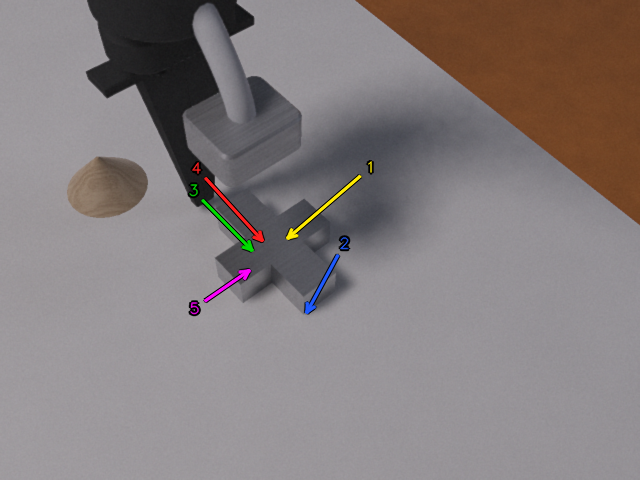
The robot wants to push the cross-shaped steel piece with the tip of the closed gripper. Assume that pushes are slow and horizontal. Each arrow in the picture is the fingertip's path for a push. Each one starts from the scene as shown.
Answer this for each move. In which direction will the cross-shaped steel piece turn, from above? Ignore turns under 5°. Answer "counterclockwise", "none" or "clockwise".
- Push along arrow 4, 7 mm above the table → none
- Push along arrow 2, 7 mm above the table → clockwise
